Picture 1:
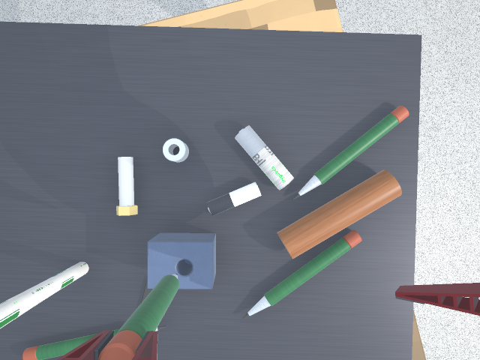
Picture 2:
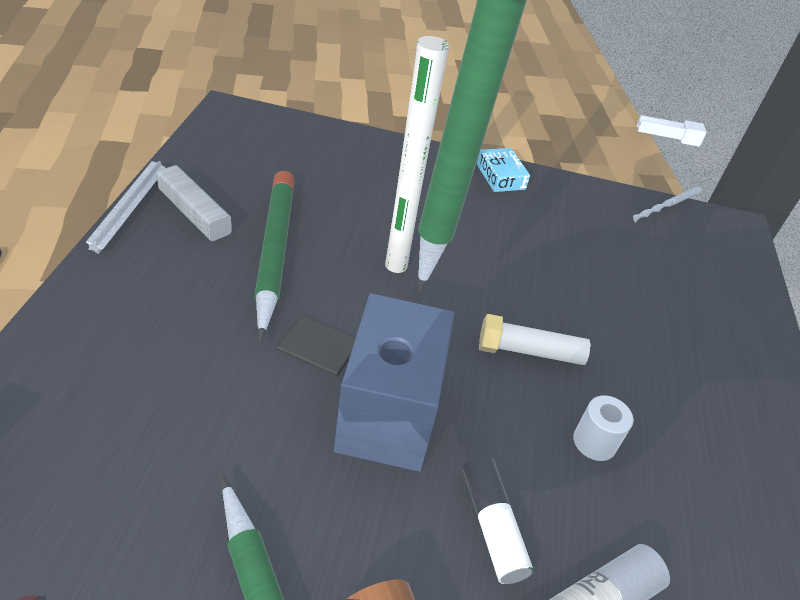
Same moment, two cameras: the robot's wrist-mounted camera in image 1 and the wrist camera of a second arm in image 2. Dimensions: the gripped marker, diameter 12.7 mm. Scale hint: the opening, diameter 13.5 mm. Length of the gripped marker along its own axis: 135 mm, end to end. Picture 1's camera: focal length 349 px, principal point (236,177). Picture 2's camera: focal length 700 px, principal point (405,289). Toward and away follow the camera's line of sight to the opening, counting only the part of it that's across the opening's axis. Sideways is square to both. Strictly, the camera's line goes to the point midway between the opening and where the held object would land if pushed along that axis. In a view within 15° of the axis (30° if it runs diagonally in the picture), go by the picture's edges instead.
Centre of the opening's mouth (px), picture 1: (184,267)
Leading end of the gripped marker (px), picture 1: (176,274)
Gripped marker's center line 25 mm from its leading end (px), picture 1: (170,282)
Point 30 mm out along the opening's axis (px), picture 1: (178,278)
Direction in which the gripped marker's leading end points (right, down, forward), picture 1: [-0.02, 0.06, 1.00]
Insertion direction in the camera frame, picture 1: [0.00, 0.00, 1.00]
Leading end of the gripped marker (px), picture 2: (419,290)
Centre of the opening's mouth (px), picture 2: (395,350)
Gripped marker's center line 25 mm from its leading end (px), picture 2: (433,242)
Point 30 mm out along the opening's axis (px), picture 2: (405,300)
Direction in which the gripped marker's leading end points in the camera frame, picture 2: [-0.18, 0.68, 0.71]
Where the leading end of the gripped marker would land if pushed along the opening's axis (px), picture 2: (406,353)
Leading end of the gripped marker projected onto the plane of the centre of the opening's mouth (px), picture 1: (184,262)
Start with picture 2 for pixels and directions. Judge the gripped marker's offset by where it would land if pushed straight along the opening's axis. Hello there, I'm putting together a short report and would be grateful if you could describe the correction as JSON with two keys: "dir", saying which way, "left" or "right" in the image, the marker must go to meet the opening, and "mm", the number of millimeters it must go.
{"dir": "left", "mm": 5}
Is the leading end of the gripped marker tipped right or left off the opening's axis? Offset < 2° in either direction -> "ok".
Left
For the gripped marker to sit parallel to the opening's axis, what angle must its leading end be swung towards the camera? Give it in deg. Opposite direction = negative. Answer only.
1
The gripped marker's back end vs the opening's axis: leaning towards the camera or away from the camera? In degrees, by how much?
1° towards
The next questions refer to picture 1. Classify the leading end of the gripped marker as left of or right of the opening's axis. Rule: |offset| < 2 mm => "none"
Left
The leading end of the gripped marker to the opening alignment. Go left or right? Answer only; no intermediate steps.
Right
